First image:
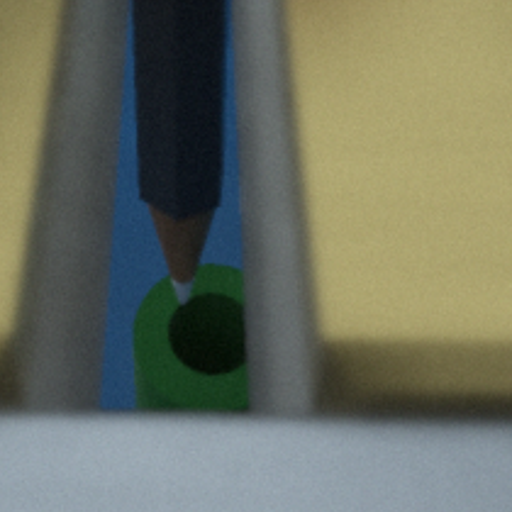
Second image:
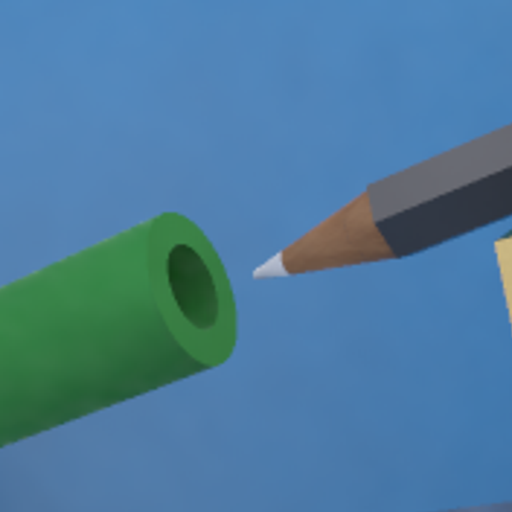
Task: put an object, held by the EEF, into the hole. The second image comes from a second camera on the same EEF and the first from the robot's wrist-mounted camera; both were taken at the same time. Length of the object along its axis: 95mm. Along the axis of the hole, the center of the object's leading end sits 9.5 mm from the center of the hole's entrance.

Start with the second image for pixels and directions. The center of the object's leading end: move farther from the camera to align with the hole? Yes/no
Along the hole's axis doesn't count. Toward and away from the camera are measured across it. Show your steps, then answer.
The second image: leading end at [255, 275], hole at [193, 286]
The first image: leading end at [182, 299], hole at [212, 332]
Let g be the gap along the axis, d the offset away from the second image's camera, and s the offset downward in the second image
s ≈ 1.4 mm
In the second image it looks 6.1 mm out along the axis: 0.86 g + 0.5 d = 6.1
In the first image it looks -2.8 mm across the axis (right is positive): 0.86 d + 0.51 s = -2.8
Solving: g = 9.5 mm, d = -4.1 mm
Answer: Yes
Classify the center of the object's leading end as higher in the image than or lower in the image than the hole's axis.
Lower
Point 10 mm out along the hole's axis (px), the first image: [213, 267]
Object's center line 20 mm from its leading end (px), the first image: [182, 145]
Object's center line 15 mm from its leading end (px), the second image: [385, 222]
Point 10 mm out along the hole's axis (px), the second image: [270, 253]
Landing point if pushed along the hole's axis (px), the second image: [179, 306]
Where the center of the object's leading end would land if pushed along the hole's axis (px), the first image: [183, 361]
